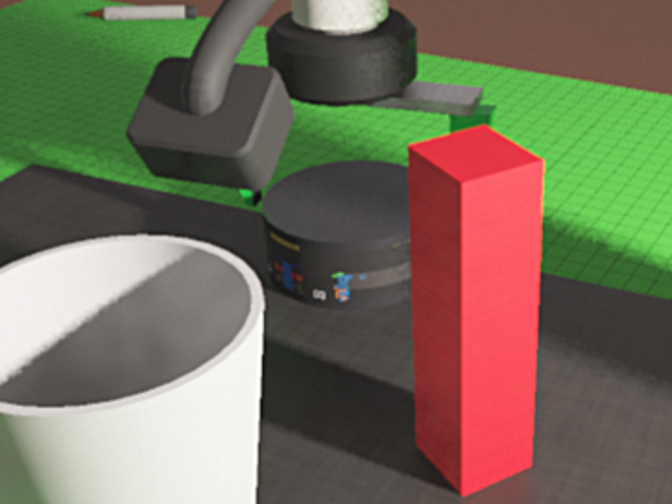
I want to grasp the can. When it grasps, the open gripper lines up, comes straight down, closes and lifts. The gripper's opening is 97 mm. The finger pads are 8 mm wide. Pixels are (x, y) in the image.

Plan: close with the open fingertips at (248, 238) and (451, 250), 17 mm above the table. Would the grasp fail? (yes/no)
no
